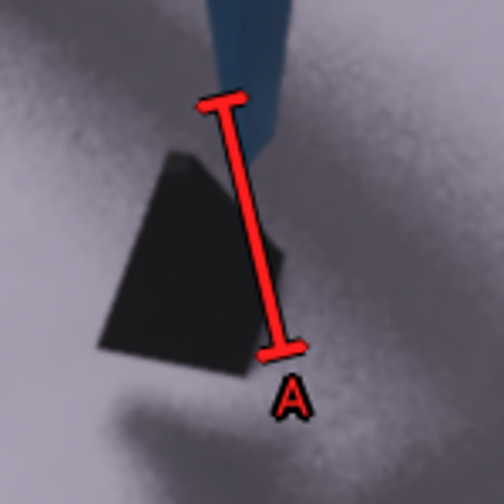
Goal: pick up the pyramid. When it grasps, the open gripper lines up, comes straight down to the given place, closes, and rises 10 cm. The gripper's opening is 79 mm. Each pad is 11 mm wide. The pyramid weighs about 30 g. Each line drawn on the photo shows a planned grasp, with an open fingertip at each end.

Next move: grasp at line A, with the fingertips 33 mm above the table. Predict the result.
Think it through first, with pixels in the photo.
Open fingertips: [222, 102] and [281, 351]
Way in: clear.
The fingers overlap it by 6 mm from their tips.
They meet a corner or a slope.
That's too steep for friction to hold.
Answer: It slips out as the fingers close.
